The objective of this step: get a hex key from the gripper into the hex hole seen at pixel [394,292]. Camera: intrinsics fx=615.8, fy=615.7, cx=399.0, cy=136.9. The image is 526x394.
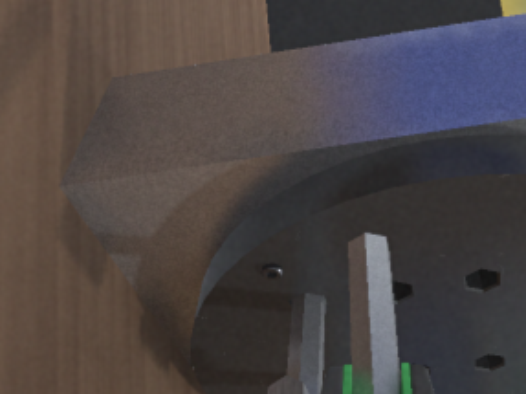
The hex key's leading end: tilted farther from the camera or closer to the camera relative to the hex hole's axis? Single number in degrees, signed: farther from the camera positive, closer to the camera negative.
-2

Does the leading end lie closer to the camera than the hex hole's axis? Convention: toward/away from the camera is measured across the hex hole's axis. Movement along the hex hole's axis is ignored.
Yes

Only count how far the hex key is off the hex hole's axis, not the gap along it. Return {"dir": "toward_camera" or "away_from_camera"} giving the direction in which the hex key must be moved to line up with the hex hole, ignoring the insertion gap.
{"dir": "away_from_camera"}

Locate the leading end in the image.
(368, 244)

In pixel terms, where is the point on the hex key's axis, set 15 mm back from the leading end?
(372, 316)

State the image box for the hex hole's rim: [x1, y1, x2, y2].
[378, 282, 411, 302]

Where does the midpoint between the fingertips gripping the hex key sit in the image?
(376, 376)

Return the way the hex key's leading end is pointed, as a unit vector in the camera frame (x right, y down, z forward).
[-0.08, -0.69, 0.72]

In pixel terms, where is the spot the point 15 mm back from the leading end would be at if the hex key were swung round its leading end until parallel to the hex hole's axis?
(370, 315)

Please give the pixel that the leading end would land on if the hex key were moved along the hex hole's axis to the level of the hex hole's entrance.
(367, 194)

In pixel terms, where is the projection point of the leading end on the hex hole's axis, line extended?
(398, 341)
